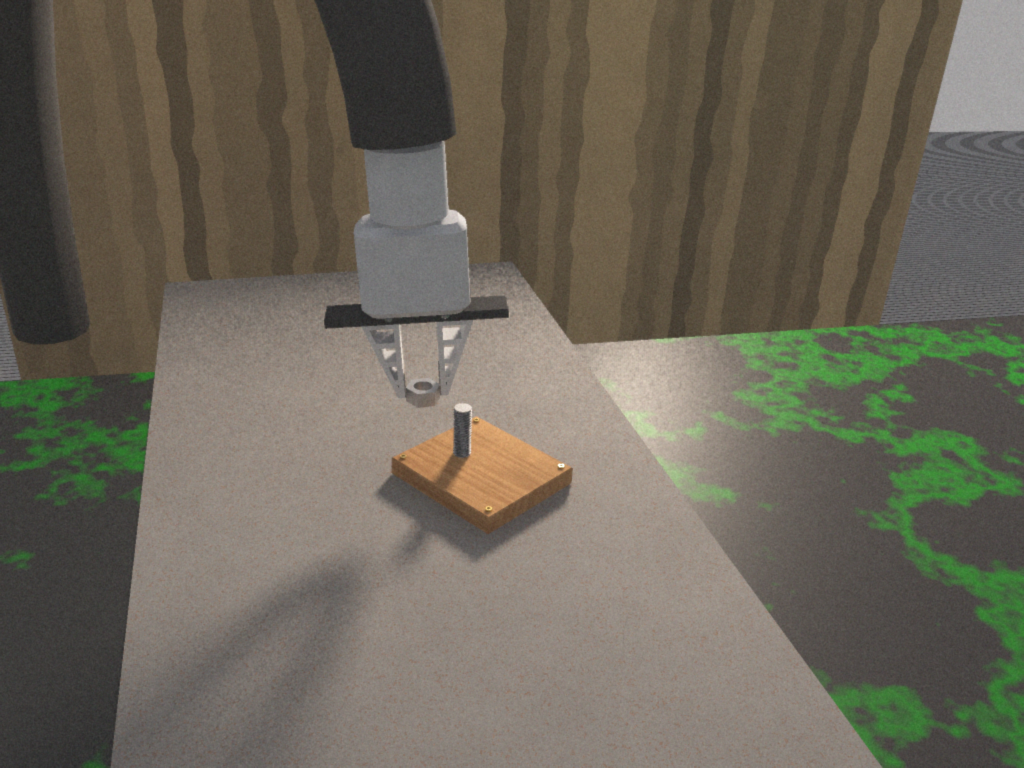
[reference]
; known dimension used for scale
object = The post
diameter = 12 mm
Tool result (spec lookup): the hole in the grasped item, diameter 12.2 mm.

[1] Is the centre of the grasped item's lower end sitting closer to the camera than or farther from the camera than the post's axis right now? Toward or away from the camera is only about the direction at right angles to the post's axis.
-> farther
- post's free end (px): [462, 407]
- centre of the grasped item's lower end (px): [423, 399]
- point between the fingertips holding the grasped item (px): [423, 391]
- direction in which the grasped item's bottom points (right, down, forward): [-0.04, 0.87, 0.48]
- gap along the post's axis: 3.9 mm
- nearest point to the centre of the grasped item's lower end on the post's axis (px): [463, 402]
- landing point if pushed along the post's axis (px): [423, 405]
